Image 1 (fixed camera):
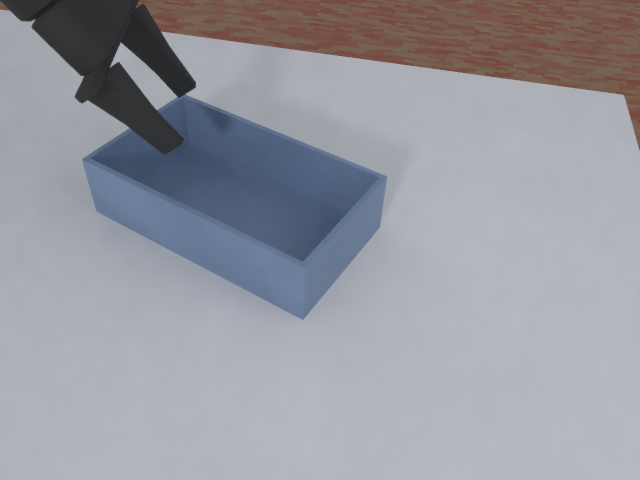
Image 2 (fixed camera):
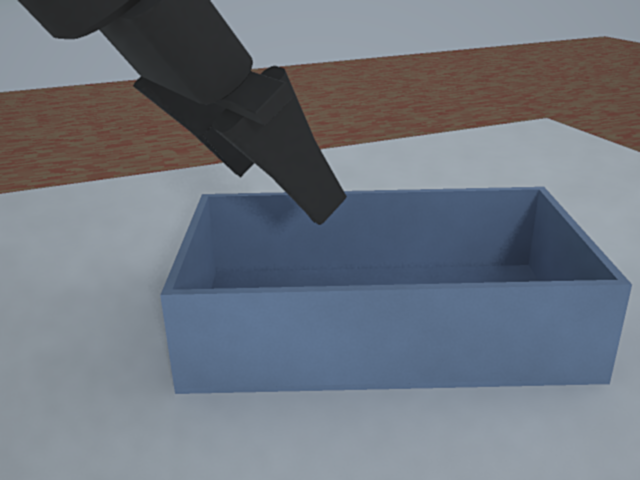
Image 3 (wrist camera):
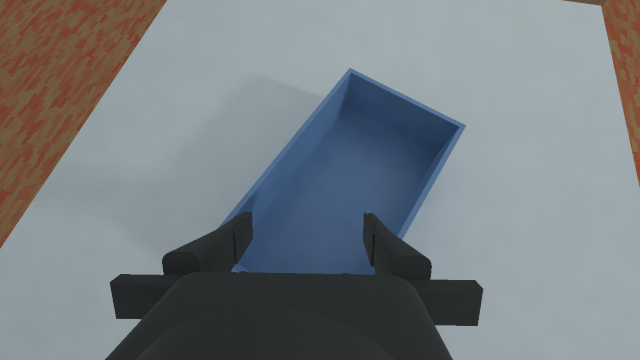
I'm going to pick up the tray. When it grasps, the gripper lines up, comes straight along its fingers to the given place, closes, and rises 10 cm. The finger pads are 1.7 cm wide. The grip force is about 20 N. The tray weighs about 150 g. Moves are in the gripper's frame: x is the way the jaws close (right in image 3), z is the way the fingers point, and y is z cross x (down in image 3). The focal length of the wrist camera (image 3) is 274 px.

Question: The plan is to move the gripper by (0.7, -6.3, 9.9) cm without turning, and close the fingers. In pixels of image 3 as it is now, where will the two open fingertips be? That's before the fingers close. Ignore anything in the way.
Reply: (285, 116) and (358, 117)

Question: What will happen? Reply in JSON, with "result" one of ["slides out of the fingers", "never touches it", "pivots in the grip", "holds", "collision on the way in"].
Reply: {"result": "holds"}
